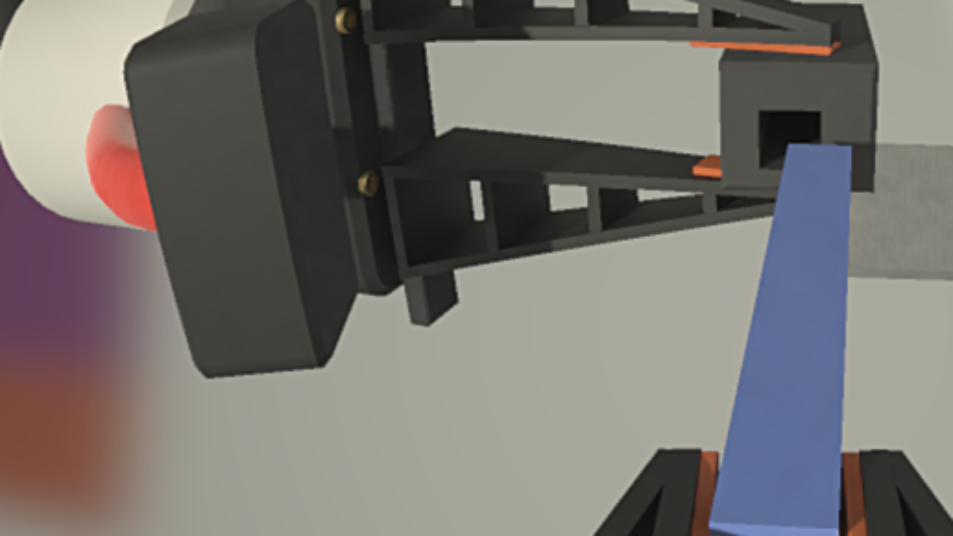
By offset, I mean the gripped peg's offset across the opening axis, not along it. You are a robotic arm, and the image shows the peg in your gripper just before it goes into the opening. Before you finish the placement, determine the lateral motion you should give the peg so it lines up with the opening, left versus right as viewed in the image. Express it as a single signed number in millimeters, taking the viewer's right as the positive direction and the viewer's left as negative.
-5 mm
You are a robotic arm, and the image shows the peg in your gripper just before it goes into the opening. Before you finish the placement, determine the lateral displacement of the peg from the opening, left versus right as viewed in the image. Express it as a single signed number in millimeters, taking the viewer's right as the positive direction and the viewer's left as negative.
+5 mm
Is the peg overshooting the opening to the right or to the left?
right
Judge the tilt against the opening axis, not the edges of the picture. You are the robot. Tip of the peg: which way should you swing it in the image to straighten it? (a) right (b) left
b
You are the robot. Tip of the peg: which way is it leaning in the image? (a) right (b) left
a
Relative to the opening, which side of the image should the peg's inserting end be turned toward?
Left
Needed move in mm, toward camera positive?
1 mm
